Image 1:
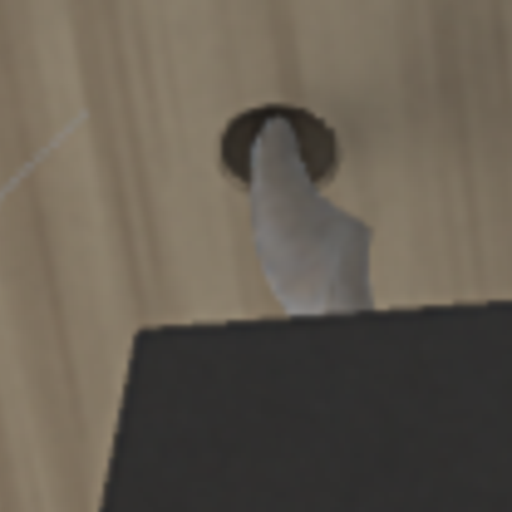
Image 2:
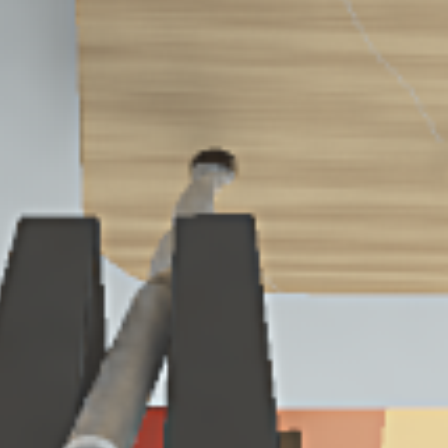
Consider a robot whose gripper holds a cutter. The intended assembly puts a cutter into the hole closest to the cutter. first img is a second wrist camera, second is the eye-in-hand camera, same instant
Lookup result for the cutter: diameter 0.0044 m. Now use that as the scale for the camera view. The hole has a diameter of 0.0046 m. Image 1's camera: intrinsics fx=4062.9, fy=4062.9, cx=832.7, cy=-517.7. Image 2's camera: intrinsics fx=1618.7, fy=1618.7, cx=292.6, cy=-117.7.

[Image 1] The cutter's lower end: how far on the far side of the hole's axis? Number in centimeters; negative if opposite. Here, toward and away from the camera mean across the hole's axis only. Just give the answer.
0.00

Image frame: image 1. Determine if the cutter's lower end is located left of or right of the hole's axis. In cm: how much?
0.01 cm left

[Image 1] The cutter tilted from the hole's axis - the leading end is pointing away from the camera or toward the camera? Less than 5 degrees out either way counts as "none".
away

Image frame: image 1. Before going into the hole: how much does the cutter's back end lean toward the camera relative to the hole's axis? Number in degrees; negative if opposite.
13
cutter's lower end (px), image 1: (274,165)
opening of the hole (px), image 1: (277,153)
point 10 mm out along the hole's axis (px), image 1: (255,328)
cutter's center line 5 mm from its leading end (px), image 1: (306,228)
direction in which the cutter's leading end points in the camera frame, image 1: [-0.36, -0.35, 0.86]
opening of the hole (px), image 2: (214,168)
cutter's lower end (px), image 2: (214,172)
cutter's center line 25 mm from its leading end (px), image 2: (170,278)
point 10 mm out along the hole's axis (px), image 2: (212,237)
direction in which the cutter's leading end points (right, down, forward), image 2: [0.10, -0.19, 0.98]
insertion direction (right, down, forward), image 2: [-0.03, -0.52, 0.85]
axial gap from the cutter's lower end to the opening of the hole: 0.07 cm
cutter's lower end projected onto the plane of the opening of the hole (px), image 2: (214,168)
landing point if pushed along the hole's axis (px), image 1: (276,153)
